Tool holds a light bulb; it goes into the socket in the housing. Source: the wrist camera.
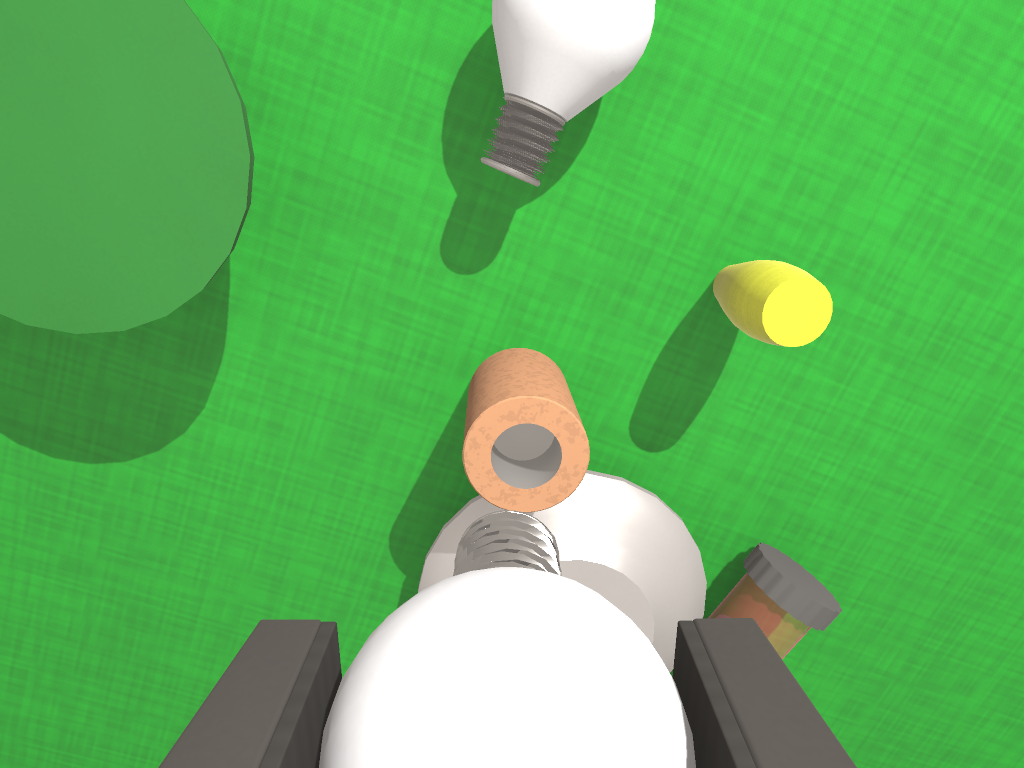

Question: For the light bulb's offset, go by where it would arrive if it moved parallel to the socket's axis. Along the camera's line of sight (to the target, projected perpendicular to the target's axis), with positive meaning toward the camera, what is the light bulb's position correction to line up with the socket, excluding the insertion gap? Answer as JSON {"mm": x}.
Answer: {"mm": -7.1}

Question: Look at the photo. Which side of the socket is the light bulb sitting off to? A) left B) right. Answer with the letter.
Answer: A

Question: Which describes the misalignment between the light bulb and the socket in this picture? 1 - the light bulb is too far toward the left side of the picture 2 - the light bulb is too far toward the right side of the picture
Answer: 1
